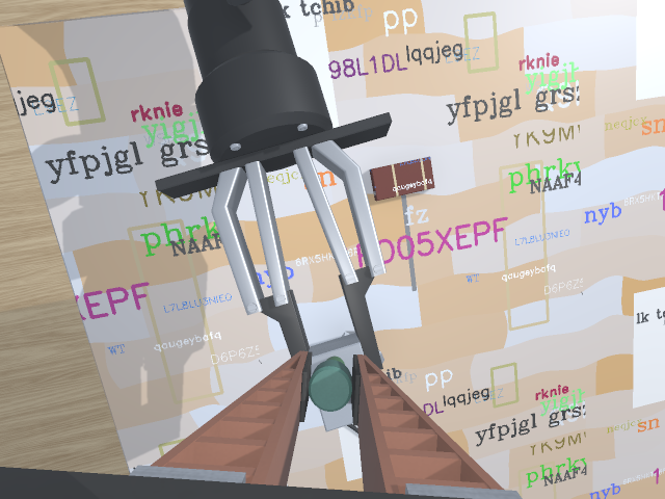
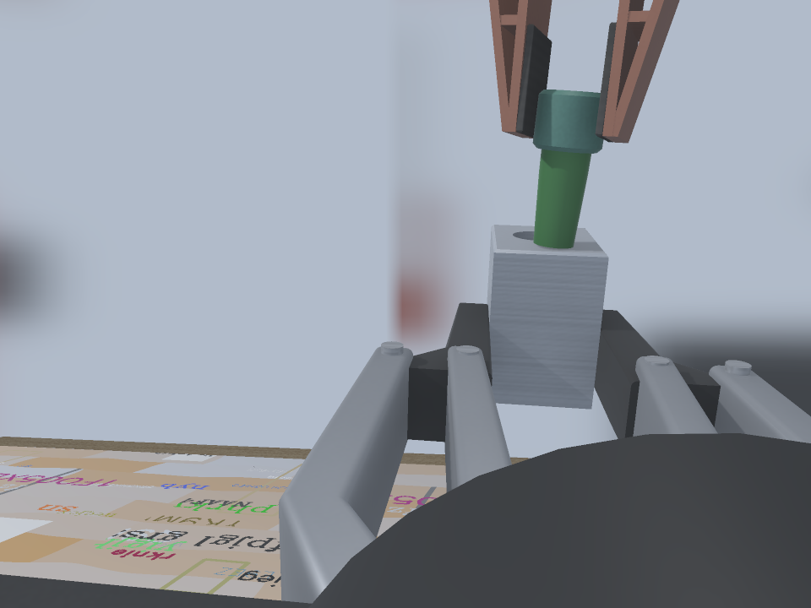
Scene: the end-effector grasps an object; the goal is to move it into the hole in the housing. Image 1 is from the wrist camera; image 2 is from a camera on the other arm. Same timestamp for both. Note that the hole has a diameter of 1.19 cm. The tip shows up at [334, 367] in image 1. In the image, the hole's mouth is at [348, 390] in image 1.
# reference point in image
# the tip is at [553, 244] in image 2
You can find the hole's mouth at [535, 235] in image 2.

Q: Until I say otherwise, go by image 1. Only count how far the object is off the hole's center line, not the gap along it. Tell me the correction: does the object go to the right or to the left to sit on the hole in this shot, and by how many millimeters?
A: To the right, 6.4 millimeters
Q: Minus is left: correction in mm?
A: 6.4 mm
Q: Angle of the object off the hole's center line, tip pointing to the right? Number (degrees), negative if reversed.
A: 2.7
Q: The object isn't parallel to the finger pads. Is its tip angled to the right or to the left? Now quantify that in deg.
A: Right, 2.4 deg
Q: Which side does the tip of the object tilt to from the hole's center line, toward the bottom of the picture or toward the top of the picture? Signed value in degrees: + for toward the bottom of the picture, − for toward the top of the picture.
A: -1.2
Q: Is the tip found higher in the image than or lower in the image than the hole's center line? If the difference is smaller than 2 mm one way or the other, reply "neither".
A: Higher
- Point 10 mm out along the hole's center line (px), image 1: [349, 396]
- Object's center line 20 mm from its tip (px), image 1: [332, 378]
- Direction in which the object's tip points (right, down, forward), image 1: [0.05, 0.10, 0.99]
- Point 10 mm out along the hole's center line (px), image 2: [538, 196]
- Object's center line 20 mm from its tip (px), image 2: [565, 159]
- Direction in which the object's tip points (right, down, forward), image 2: [-0.07, 0.95, 0.30]
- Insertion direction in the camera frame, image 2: [-0.02, 0.95, 0.30]
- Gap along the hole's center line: 0.4 mm
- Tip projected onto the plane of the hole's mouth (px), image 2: [553, 245]
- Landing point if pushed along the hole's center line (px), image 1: [334, 366]
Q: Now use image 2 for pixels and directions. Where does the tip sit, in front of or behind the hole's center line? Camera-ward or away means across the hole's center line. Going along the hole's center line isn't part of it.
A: In front
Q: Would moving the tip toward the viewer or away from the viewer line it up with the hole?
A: Away
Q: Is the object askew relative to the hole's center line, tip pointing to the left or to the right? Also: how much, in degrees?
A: Left, 2.9 deg
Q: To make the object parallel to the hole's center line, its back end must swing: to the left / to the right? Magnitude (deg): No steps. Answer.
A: Left, 2.9 deg
